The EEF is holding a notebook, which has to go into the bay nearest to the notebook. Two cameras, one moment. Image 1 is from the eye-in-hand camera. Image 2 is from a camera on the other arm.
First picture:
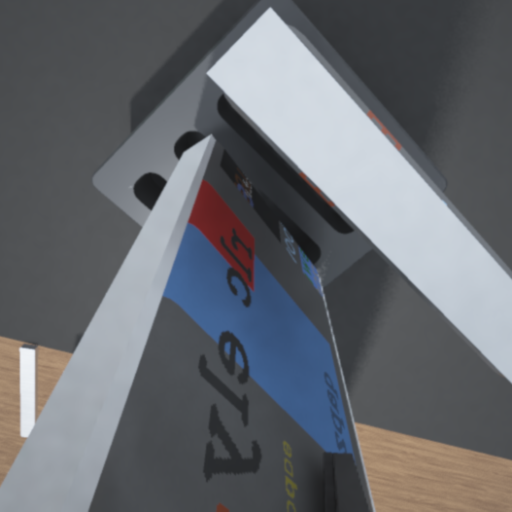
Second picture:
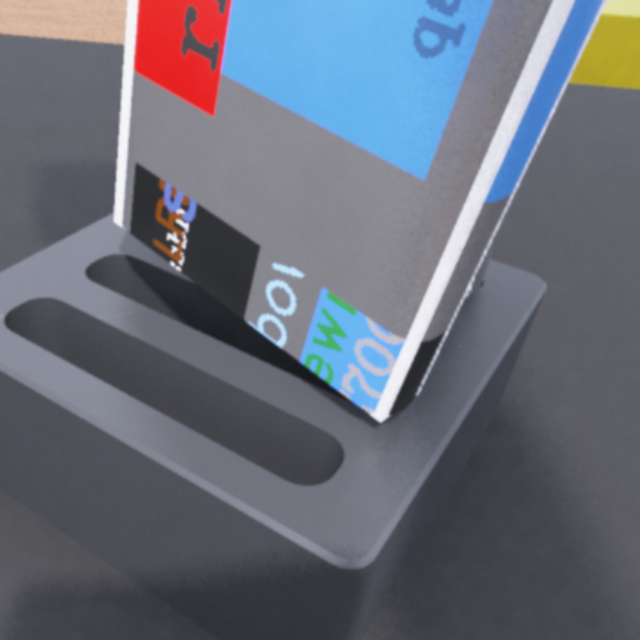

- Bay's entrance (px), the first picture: (250, 204)
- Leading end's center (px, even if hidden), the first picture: (258, 220)
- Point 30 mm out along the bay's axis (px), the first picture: (243, 234)
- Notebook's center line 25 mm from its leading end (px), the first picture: (258, 253)
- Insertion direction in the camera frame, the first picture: [-0.01, -0.30, 0.95]
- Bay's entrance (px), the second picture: (229, 320)
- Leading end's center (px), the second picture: (252, 300)
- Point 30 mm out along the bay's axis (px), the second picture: (239, 205)
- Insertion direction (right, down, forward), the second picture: [-0.05, 0.78, 0.62]
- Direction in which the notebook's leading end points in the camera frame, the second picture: [-0.14, 0.74, 0.66]
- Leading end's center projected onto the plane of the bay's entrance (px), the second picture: (249, 329)
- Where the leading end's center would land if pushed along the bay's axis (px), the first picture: (259, 212)

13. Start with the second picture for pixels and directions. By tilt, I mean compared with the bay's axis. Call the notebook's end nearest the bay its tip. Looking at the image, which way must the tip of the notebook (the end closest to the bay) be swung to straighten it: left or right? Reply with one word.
right

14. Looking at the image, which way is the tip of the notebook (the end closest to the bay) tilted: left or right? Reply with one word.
left

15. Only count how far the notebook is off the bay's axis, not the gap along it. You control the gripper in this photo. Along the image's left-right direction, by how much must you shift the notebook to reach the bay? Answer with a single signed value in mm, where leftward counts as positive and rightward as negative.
+5 mm

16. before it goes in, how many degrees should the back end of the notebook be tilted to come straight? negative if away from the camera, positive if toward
-3°

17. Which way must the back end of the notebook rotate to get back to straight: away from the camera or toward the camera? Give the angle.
Away from the camera, 3°

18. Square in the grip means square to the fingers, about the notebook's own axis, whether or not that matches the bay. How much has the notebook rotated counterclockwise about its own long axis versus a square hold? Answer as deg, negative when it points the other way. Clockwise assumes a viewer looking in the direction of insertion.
31

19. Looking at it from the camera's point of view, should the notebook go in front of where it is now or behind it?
behind

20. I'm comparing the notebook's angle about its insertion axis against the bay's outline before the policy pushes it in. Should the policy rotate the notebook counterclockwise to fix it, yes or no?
Yes.

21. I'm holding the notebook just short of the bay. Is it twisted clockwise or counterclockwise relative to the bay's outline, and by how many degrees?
Clockwise, 11 degrees.

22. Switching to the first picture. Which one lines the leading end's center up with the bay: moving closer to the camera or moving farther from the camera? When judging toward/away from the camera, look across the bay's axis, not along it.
Closer

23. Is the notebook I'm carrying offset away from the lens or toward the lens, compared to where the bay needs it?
It's offset away from the lens.

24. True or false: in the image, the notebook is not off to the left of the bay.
True

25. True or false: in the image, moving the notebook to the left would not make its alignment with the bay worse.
True
